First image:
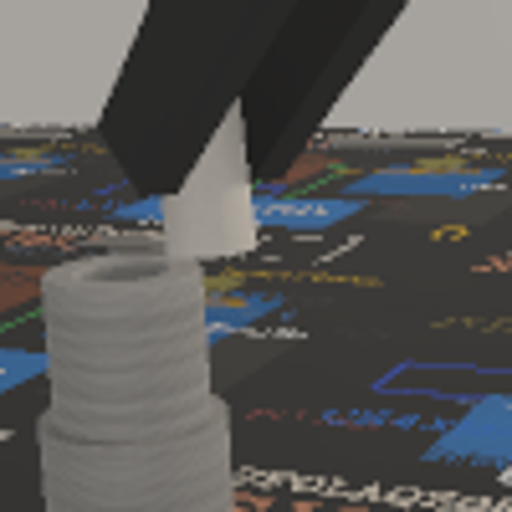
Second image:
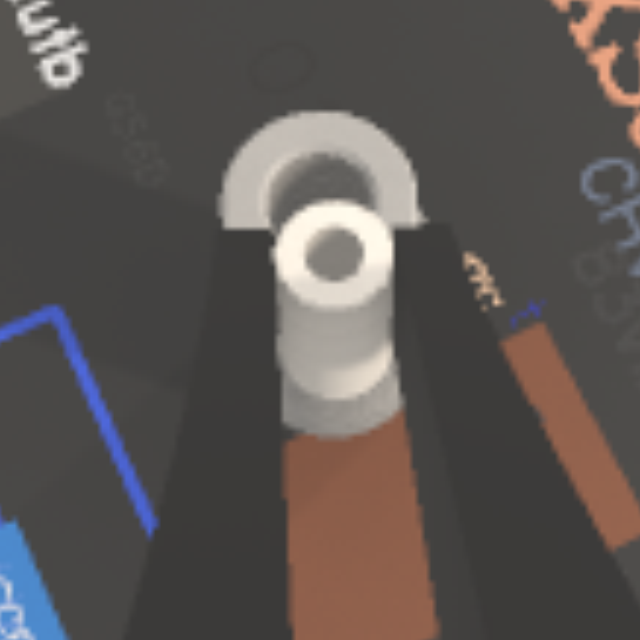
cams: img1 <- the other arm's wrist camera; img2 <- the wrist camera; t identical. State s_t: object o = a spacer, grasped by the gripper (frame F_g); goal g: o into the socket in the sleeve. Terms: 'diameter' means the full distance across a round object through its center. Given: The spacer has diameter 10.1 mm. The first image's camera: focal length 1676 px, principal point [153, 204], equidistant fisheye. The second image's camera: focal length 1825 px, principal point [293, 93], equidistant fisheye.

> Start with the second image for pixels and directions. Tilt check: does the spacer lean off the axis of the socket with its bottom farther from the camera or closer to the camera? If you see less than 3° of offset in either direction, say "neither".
closer

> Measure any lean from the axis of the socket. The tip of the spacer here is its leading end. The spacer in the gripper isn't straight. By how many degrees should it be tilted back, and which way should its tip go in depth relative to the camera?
6°, tip away from the camera

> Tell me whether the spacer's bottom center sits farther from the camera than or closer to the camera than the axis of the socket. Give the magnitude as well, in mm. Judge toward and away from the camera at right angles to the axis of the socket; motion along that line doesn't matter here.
closer, 16.6 mm

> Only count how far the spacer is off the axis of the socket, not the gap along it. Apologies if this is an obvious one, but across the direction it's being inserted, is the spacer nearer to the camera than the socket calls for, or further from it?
nearer
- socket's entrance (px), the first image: [121, 270]
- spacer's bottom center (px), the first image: [212, 251]
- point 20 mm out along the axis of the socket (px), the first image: [109, 107]
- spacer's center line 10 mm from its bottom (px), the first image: [202, 164]
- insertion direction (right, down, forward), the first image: [0.07, 0.98, 0.19]
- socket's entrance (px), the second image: [319, 200]
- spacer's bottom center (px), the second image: [336, 348]
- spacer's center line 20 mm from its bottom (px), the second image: [334, 260]
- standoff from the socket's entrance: 4.4 mm
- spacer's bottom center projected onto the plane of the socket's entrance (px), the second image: [337, 361]
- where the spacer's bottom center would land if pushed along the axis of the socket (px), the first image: [214, 289]

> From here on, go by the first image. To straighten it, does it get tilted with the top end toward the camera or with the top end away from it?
Top toward

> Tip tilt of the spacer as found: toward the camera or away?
As found, the tip is tilted 6° toward the camera.

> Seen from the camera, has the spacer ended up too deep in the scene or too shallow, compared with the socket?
Too shallow
